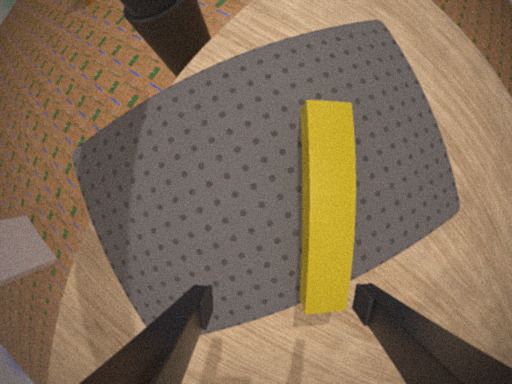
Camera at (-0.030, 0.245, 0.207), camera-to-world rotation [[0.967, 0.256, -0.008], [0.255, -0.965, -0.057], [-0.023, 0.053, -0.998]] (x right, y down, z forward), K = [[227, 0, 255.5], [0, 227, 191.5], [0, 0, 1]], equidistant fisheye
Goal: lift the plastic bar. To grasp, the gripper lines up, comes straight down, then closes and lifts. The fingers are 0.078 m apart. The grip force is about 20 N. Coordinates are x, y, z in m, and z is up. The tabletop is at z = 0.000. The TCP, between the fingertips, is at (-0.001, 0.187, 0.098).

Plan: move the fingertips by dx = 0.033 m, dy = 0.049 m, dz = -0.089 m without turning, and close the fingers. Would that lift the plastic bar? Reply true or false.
true
